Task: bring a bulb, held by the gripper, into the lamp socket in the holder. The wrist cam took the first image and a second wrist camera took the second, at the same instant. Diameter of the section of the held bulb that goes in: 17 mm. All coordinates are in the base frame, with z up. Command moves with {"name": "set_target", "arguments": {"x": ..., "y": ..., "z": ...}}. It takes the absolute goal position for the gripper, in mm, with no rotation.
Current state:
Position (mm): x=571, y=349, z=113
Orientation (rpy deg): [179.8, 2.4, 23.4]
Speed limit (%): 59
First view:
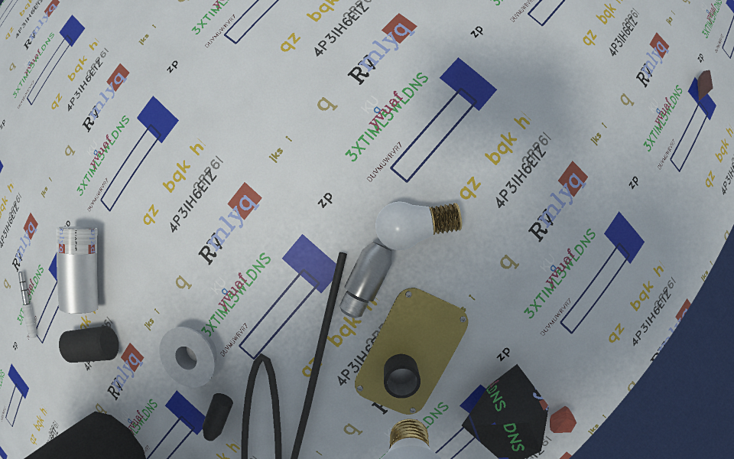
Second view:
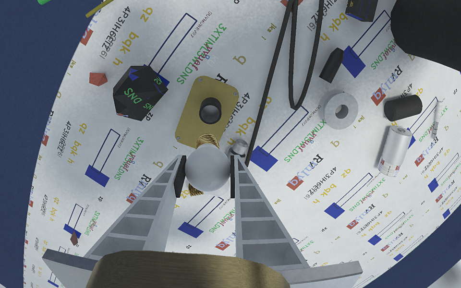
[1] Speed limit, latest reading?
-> 59%
